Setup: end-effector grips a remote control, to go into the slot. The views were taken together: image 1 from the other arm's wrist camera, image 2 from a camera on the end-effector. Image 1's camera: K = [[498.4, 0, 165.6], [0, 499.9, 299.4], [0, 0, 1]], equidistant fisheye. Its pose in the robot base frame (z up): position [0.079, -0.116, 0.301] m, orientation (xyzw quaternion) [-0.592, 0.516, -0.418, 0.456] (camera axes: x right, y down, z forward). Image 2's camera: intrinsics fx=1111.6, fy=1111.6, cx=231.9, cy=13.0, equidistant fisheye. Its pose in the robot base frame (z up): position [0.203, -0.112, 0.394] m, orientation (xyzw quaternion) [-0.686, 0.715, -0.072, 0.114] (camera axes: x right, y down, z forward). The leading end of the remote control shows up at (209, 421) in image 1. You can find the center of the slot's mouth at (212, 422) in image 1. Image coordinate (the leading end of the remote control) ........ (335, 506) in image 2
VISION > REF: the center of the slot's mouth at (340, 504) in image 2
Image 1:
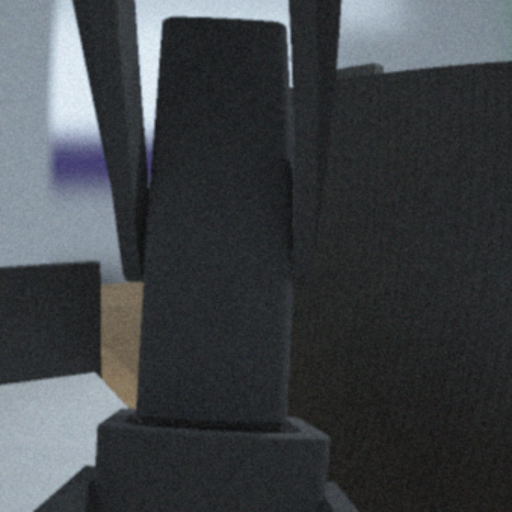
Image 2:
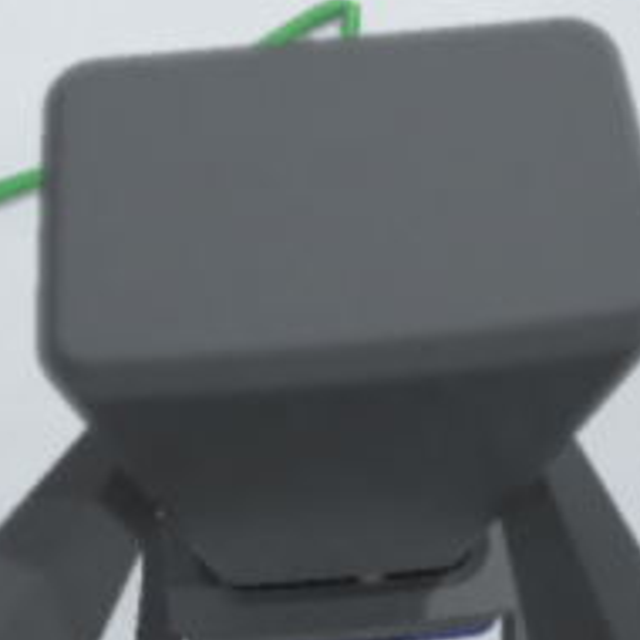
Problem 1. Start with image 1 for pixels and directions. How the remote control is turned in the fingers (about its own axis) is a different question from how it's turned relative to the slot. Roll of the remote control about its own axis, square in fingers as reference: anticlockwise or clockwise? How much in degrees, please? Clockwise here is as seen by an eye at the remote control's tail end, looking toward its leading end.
10 degrees anticlockwise
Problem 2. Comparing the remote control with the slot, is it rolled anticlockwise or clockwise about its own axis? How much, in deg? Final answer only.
0 degrees
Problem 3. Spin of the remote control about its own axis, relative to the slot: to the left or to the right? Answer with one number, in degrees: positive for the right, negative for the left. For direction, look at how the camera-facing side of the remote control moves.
0
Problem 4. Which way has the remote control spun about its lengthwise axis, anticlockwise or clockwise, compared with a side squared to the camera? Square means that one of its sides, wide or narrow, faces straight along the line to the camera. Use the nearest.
Anticlockwise
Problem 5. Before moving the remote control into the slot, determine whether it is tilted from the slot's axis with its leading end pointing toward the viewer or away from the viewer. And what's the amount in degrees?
0 degrees
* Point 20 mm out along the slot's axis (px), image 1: (218, 330)
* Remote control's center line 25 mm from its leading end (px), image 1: (216, 306)
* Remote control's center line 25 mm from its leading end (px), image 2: (337, 469)
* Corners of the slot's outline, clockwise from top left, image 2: (207, 437), (458, 415), (477, 568), (214, 592)
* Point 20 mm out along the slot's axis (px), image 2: (343, 475)
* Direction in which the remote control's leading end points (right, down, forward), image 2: [0.08, 0.57, 0.82]
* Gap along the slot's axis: 0.2 mm
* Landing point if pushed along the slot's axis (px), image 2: (335, 507)
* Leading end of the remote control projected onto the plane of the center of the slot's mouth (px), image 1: (209, 422)
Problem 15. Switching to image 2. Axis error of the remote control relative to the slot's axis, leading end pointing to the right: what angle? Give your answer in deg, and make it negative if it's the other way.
0
